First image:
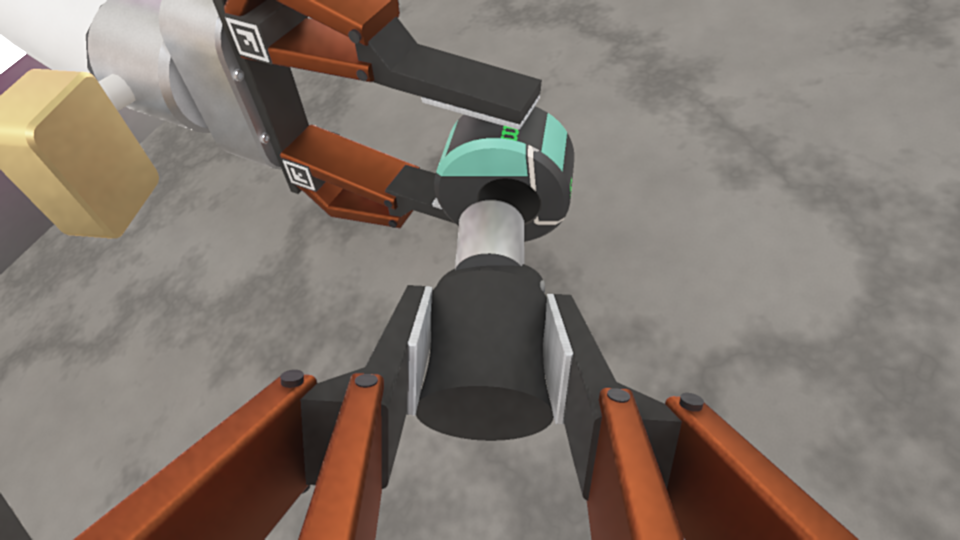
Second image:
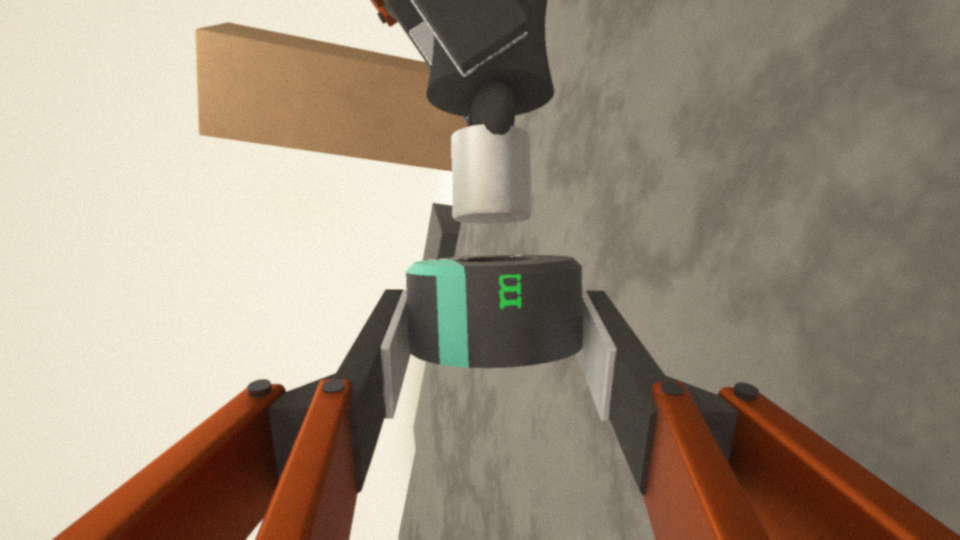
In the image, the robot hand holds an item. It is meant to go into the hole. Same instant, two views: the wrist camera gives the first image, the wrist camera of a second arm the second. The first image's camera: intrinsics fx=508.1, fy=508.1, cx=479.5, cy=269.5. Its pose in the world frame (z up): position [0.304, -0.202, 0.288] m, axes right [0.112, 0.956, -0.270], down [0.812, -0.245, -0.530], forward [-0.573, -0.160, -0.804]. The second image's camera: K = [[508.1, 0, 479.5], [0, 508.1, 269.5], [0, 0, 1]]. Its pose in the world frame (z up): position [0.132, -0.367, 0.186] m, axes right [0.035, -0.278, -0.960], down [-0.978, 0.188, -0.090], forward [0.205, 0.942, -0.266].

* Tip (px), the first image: (491, 222)
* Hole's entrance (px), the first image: (508, 203)
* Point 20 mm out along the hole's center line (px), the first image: (501, 240)
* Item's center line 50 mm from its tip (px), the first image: (487, 337)
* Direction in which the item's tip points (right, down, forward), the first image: [0.04, -0.79, 0.62]
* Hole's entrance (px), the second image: (496, 258)
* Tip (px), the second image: (492, 218)
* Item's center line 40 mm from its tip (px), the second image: (490, 90)
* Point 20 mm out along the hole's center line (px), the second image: (494, 195)
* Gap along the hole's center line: 12.7 mm
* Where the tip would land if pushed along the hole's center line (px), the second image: (493, 259)
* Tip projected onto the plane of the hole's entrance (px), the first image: (496, 199)
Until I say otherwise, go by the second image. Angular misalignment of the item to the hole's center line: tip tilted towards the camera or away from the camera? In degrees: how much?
Towards, 7.8°
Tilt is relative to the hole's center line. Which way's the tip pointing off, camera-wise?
Toward the camera.
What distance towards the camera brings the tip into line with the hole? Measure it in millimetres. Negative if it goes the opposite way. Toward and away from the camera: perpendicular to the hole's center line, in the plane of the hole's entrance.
-4.9
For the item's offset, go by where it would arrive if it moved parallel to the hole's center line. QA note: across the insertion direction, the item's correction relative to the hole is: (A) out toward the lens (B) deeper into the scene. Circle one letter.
B
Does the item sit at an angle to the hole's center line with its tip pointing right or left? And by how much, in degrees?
Left, 0.9°
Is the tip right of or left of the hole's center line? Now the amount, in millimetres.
Left, 1.1 mm
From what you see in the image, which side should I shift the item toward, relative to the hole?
The right
